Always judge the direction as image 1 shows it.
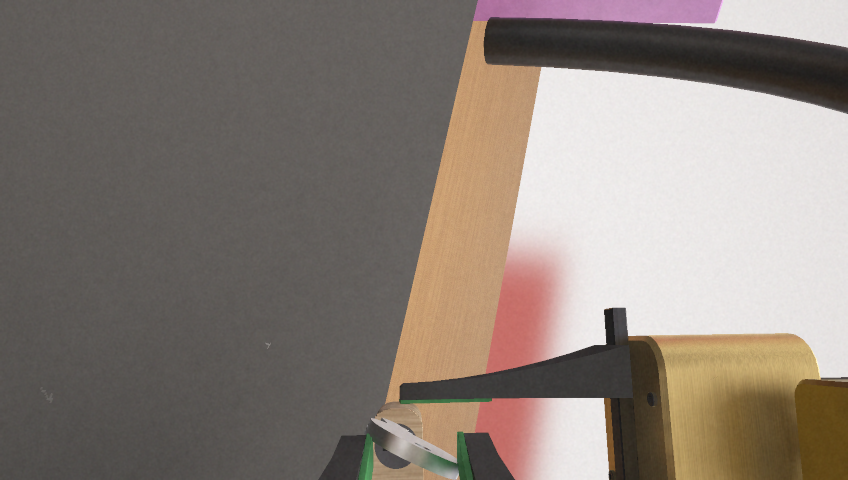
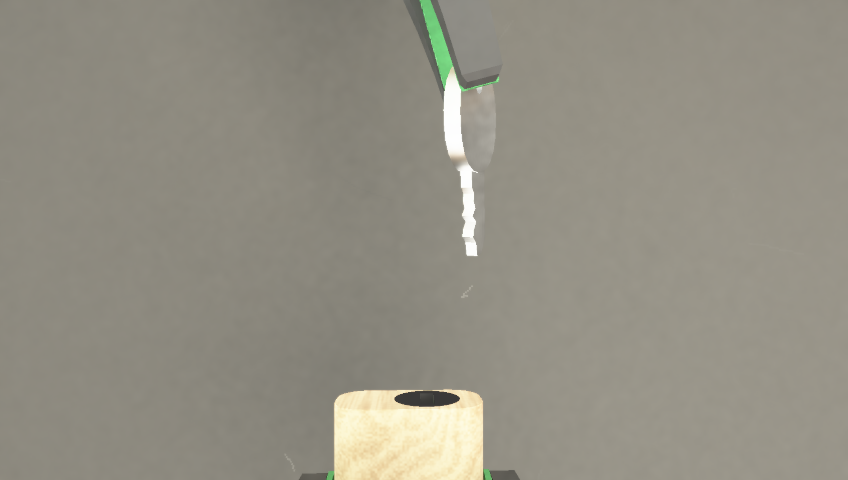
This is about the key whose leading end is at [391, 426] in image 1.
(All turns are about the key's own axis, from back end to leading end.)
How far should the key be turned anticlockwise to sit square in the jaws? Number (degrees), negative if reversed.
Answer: 27
